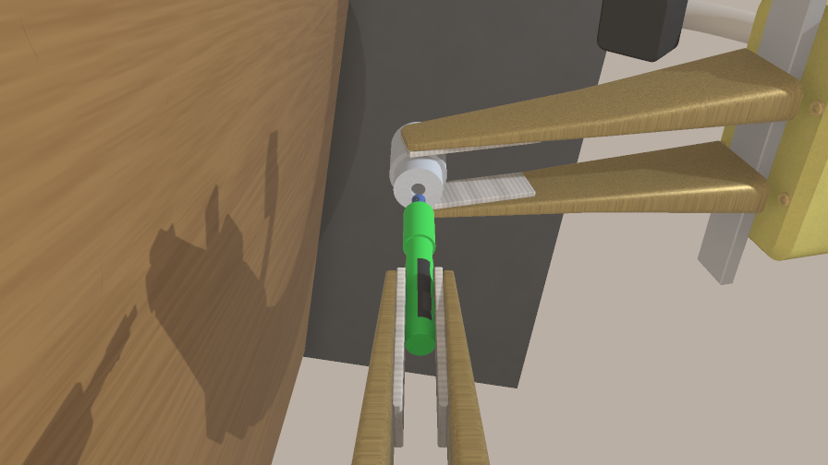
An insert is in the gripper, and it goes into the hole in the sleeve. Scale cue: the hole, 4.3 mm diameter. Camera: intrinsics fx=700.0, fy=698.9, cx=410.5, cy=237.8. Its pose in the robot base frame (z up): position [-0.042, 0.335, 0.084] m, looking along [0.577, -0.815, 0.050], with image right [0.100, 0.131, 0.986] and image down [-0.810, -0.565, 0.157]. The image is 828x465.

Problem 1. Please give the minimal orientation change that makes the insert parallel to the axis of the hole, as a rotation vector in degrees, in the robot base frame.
[0, 0, 0]

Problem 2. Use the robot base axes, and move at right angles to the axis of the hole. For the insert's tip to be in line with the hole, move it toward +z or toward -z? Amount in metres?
0.000 m

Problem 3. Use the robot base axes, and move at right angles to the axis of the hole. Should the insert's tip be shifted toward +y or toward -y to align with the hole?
-y

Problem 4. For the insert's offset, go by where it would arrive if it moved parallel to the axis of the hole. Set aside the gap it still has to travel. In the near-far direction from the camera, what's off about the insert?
It's too near the camera.

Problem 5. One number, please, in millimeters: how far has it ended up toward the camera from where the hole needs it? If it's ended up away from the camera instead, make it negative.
+4 mm

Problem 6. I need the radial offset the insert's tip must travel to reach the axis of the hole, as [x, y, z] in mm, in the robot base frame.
[-1.2, -3.5, 0.5]

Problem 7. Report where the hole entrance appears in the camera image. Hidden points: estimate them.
(418, 189)

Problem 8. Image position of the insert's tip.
(418, 199)

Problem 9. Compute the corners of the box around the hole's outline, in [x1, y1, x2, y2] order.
[411, 183, 425, 195]

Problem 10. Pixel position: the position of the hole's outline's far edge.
(418, 195)

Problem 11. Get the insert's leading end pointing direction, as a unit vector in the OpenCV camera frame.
[0.00, -0.59, 0.81]

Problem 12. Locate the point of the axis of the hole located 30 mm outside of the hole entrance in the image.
(418, 248)

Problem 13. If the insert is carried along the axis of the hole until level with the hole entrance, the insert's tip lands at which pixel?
(418, 179)

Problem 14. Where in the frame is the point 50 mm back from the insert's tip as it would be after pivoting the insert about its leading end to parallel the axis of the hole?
(418, 316)

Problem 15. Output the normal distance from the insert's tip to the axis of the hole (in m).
0.004 m
